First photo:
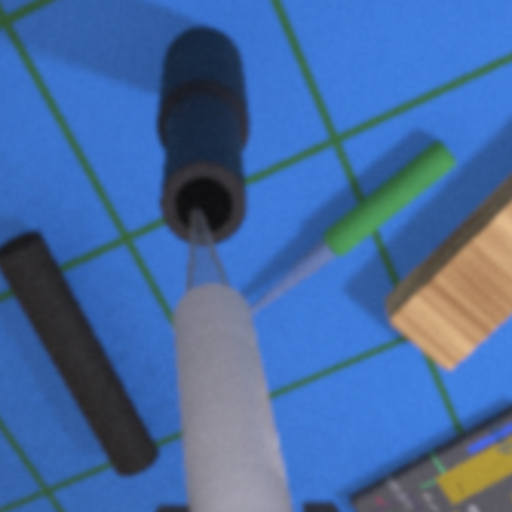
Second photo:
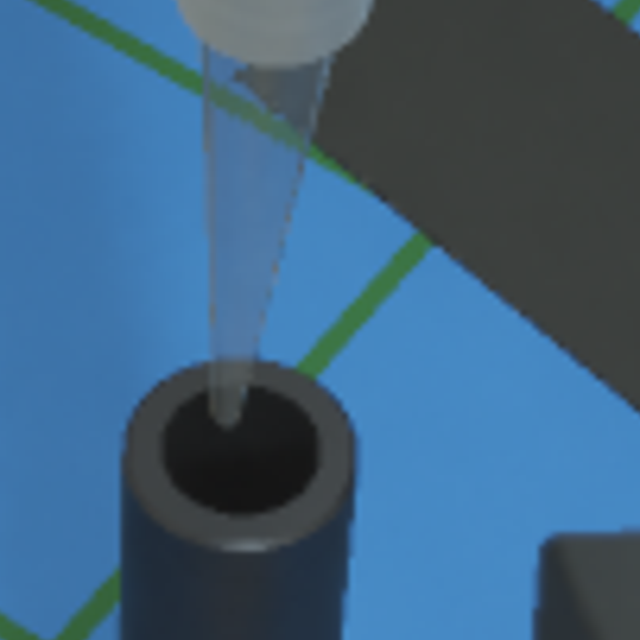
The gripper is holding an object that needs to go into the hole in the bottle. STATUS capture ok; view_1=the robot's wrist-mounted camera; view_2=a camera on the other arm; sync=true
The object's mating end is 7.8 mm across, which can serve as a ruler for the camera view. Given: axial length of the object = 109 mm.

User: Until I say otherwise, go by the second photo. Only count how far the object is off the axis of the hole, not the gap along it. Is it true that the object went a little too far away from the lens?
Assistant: Yes

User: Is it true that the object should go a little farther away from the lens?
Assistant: No

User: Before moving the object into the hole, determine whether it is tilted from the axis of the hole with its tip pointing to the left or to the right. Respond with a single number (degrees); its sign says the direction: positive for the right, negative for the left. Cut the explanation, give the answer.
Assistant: -2

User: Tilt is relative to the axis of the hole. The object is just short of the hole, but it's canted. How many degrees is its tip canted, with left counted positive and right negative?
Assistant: +2°

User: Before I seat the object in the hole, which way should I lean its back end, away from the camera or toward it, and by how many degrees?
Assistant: Away from the camera, by 3 degrees.
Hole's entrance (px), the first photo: [203, 205]
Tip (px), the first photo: [196, 213]
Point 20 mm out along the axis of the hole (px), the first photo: [203, 250]
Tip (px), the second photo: [226, 416]
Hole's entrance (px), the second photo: [240, 449]
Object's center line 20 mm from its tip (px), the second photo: [247, 227]
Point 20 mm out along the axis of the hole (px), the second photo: [252, 250]
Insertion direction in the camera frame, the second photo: [0.02, 0.55, 0.83]
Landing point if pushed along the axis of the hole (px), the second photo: [225, 438]
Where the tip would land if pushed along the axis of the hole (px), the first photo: [196, 208]

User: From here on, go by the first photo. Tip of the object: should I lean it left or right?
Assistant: Right.

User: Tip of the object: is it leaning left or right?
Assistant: Left.
